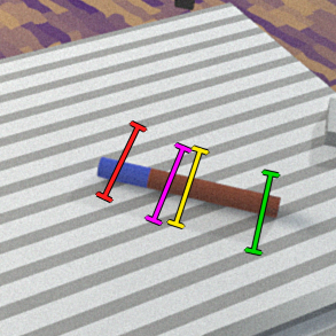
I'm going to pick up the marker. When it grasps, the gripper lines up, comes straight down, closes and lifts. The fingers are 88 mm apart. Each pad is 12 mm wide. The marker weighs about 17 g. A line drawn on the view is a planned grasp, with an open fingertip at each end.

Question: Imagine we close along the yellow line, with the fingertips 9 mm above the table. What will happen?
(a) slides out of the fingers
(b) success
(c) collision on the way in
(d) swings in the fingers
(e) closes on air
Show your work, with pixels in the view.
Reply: Open fingertips: [175, 224] and [200, 150]
Way in: clear.
The fingers overlap it by 7 mm from their tips.
Width at the pads: 15 mm
Once gripped, the pads press on it about 5° from head-on.
Weight: about 17 g
Center of mass: [187, 186], 1 mm horizontally from the middle of where it's gripped
The pads can hold that.
Answer: b
